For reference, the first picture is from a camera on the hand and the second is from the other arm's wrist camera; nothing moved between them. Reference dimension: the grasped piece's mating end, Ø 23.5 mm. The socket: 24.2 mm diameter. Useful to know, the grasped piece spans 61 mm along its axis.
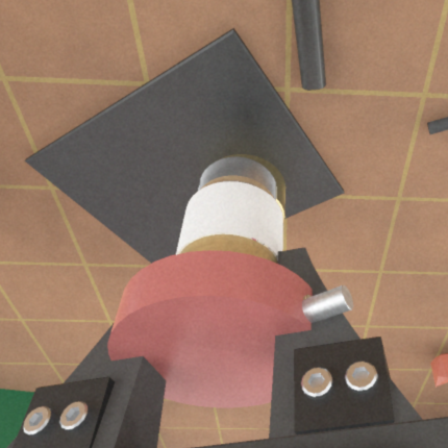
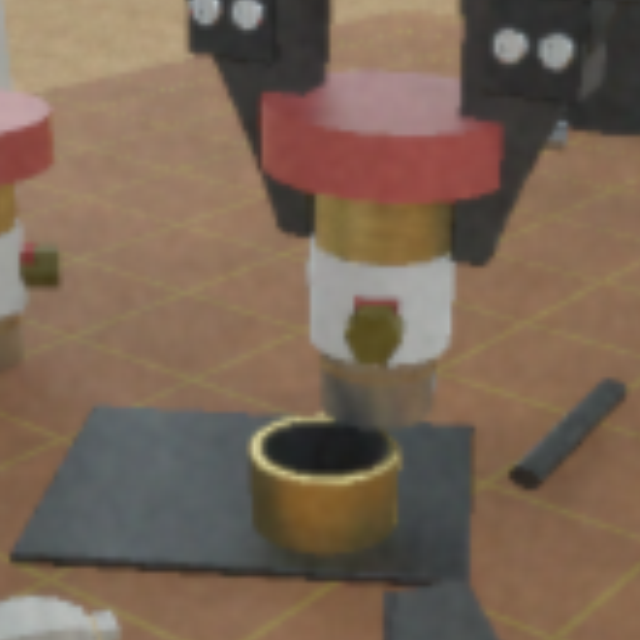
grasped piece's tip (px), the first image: (238, 186)
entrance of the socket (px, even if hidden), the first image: (241, 217)
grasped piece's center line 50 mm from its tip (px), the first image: (223, 320)
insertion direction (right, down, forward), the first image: [-0.01, -0.72, 0.69]
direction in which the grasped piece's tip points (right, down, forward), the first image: [-0.02, -0.72, 0.70]
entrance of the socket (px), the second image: (324, 446)
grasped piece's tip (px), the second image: (376, 405)
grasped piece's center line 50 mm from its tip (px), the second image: (387, 159)
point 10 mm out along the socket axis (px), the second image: (325, 400)
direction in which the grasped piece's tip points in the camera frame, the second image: [-0.04, 0.85, 0.53]
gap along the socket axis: 3.1 mm
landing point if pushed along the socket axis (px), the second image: (375, 419)
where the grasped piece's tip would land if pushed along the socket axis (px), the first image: (239, 180)

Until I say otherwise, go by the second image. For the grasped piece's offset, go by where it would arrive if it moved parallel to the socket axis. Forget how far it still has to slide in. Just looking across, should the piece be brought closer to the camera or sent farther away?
closer

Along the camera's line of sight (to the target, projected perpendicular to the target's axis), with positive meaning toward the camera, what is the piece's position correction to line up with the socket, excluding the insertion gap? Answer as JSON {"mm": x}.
{"mm": 12.8}

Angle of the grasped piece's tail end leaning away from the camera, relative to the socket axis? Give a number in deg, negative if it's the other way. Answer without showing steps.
0

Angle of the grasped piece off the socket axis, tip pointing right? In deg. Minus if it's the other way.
-1

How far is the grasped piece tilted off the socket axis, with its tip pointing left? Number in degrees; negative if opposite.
1

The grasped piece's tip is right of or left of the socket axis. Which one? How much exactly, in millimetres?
right, 10.2 mm
